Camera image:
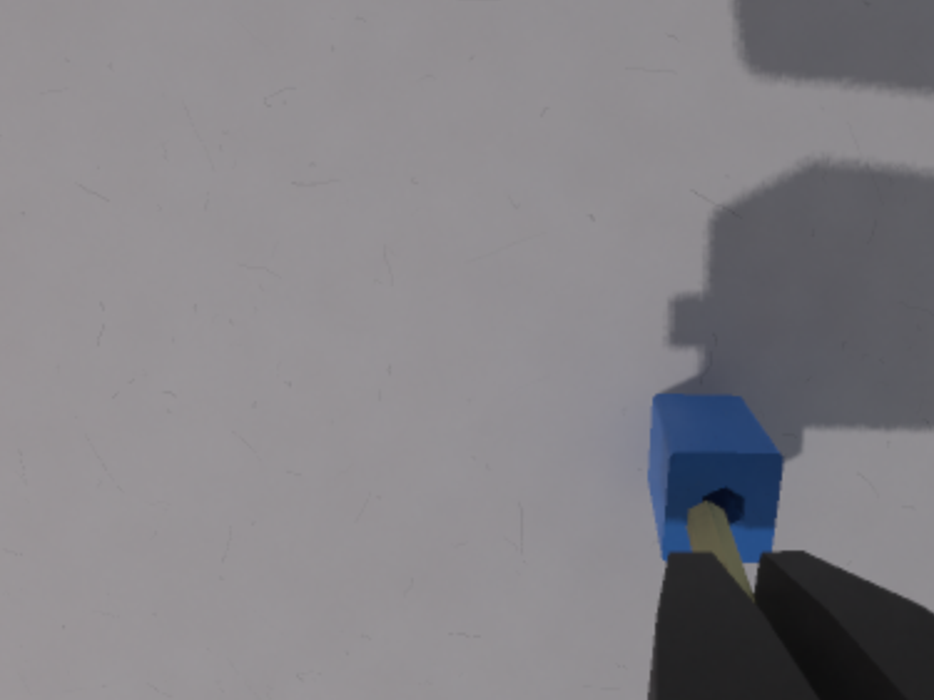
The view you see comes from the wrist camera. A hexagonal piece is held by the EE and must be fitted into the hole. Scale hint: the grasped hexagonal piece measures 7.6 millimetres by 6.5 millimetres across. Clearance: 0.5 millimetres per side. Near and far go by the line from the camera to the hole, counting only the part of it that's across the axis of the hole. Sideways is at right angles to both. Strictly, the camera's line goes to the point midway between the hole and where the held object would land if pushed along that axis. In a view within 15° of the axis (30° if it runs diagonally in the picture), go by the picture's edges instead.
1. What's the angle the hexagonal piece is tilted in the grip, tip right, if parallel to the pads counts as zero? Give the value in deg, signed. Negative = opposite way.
2
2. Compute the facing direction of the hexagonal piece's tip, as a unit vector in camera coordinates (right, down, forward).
[0.03, -0.23, 0.97]
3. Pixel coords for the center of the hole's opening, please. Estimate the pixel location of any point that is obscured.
(722, 509)
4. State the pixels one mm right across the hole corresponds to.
5.5
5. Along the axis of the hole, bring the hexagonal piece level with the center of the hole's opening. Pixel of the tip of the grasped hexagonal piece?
(704, 518)
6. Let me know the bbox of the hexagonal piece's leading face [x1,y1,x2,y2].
[686, 501, 723, 536]
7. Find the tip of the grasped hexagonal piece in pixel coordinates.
(705, 518)
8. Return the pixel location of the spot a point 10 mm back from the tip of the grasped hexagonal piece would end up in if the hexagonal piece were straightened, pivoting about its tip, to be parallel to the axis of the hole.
(713, 544)
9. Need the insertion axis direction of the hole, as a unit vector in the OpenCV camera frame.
[0.02, -0.23, 0.97]
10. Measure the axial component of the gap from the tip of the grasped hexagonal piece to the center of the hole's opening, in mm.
0.2 mm
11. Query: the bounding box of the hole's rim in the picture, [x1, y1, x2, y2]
[701, 489, 743, 529]
